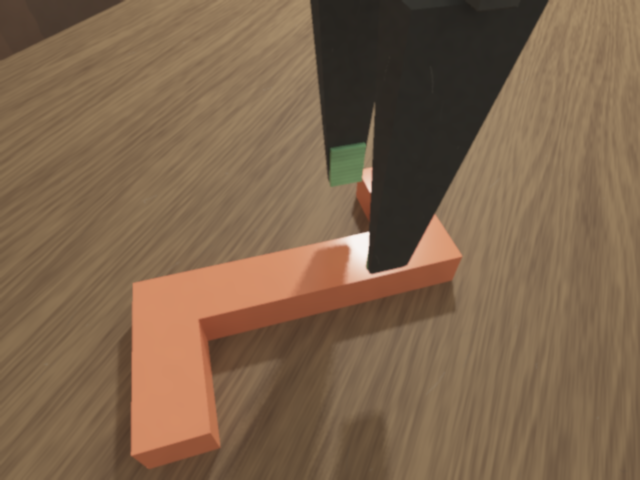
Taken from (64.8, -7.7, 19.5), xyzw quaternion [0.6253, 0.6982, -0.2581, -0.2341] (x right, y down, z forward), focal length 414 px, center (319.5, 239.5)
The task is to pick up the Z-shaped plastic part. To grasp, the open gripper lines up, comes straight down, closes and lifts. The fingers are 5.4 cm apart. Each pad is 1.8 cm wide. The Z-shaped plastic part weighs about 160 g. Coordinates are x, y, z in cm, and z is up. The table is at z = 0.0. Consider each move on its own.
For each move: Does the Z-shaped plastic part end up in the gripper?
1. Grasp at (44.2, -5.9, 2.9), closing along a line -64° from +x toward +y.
No.
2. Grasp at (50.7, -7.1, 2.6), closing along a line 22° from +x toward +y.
No.
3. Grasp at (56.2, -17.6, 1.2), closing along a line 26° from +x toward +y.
No.
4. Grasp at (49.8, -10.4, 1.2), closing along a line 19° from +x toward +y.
No.
